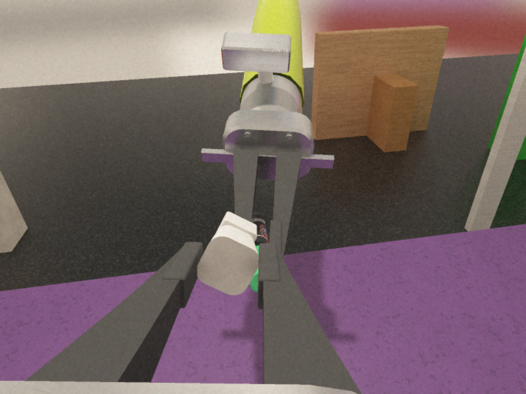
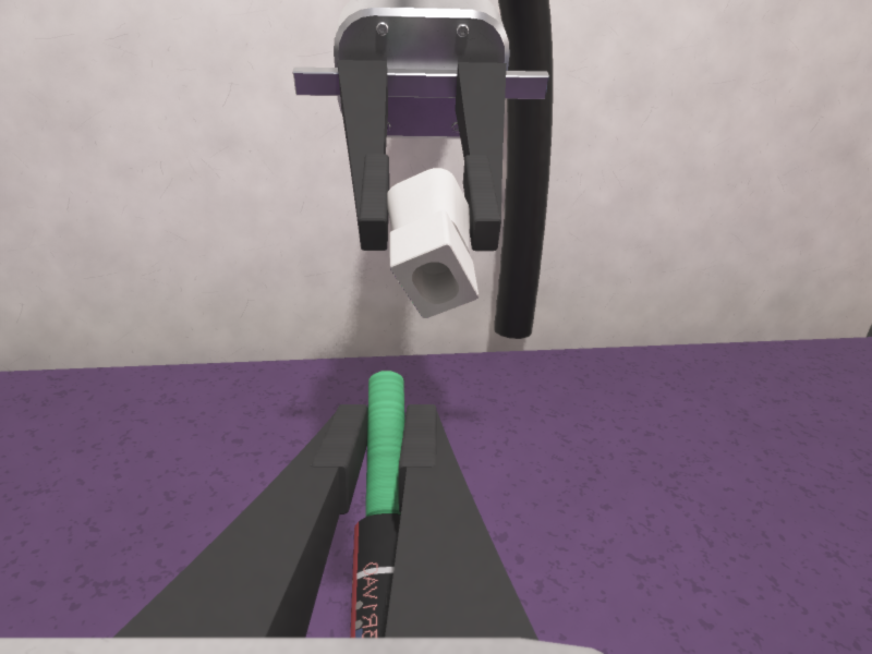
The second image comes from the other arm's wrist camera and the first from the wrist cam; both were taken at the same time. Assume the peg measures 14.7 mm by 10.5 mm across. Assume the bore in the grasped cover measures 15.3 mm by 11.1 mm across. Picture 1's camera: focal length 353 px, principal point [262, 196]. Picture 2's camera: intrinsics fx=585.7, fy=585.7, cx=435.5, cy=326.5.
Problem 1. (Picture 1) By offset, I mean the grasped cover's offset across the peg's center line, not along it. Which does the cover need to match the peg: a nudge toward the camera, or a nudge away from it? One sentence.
It needs a nudge away from the camera.

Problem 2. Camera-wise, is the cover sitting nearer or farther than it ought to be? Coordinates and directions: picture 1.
nearer

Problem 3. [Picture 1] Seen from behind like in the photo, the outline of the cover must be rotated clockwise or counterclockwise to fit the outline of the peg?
counterclockwise

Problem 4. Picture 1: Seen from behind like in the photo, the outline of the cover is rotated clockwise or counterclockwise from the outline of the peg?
clockwise

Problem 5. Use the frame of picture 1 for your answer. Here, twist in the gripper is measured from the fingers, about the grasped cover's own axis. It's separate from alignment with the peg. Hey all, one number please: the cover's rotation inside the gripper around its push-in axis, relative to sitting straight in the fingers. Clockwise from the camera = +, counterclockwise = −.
27°

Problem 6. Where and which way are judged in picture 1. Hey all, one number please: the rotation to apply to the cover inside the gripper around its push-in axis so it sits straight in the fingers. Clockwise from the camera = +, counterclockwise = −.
-27°

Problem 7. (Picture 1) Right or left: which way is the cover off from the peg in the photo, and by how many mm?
Left, 16.0 mm

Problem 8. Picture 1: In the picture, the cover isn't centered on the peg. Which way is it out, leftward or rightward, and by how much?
Leftward, 16.0 mm

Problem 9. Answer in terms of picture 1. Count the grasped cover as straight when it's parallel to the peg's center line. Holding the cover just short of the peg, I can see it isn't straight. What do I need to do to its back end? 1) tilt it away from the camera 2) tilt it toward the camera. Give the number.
2

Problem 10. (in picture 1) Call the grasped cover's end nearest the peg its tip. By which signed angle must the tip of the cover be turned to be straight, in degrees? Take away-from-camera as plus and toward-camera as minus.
+2°

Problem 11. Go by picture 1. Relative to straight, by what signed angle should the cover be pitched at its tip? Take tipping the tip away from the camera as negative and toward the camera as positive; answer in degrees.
-2°
